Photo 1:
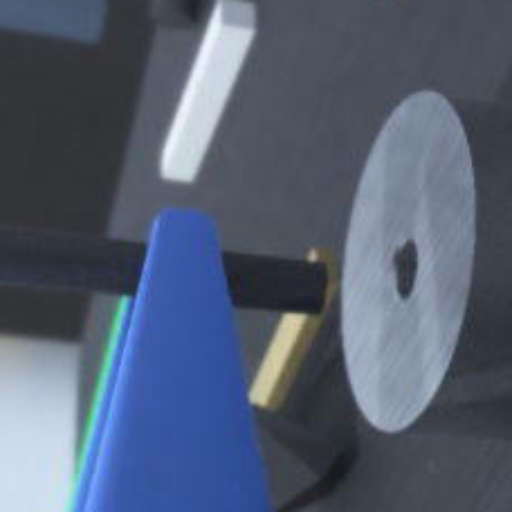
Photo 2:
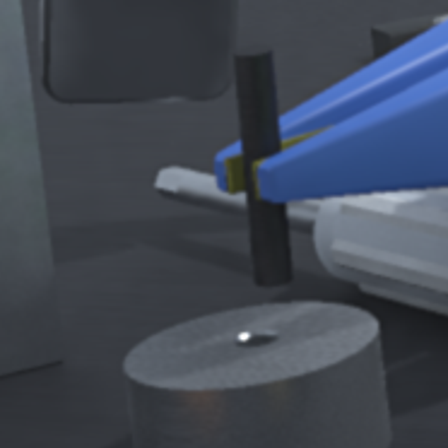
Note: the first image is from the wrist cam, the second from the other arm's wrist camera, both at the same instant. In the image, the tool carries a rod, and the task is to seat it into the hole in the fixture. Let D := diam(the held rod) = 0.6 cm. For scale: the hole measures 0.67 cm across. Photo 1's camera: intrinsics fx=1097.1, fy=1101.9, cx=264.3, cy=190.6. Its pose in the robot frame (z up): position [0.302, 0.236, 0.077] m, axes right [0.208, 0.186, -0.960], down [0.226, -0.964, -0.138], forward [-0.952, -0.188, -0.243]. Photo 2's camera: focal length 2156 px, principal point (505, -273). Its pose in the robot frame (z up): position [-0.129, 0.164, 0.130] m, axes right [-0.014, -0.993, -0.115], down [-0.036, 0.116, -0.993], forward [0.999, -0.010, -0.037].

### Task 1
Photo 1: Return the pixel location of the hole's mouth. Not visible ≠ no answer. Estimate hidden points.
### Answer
(403, 269)

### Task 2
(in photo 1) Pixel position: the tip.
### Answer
(321, 288)

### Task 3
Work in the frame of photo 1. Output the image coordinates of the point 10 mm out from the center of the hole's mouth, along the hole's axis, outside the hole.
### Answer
(318, 258)

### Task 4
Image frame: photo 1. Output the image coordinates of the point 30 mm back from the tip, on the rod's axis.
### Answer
(44, 259)

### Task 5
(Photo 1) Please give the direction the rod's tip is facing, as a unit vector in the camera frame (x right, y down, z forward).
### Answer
[0.98, 0.12, 0.16]

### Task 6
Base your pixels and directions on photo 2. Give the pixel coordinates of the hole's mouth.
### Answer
(257, 338)

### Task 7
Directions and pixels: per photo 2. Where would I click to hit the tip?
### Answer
(273, 279)

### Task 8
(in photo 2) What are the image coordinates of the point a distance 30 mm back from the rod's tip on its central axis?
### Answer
(255, 84)

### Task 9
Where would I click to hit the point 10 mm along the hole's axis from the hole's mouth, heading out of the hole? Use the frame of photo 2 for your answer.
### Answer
(249, 273)

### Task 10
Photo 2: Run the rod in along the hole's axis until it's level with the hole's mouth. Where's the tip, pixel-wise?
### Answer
(280, 337)

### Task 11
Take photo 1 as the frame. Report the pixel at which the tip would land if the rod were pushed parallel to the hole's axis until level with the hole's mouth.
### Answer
(395, 298)

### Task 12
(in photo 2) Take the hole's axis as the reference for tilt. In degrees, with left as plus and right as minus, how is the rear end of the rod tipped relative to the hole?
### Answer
-2°

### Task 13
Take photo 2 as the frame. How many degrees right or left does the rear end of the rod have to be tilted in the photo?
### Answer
2° left.

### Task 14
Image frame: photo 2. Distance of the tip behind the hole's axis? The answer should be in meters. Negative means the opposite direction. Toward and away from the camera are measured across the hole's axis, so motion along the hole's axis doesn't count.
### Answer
-0.001

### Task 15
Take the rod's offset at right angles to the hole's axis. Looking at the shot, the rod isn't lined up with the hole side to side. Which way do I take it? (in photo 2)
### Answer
Left

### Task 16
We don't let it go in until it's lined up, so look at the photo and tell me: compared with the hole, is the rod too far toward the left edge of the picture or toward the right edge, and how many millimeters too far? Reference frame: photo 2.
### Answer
Toward the right edge, 3 mm

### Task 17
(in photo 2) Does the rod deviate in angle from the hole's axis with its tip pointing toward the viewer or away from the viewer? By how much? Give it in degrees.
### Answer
away, 5°

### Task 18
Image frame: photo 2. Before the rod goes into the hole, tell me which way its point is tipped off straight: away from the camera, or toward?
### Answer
Away
